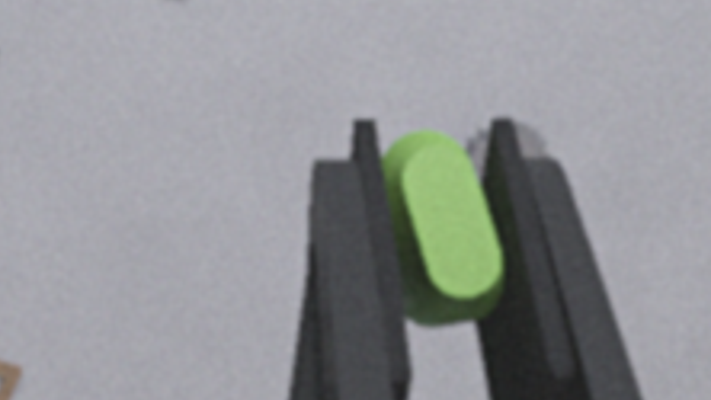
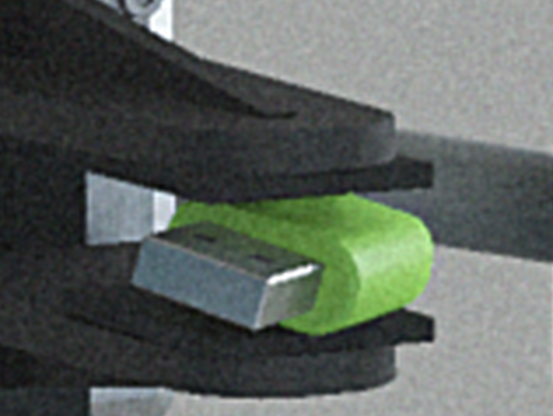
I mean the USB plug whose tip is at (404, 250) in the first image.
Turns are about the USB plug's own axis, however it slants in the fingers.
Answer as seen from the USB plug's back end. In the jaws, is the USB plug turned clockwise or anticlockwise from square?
Anticlockwise
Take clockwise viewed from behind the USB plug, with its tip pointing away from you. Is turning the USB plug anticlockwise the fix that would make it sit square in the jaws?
No
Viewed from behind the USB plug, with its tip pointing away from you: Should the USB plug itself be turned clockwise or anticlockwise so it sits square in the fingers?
Clockwise
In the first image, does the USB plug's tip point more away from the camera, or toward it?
Away
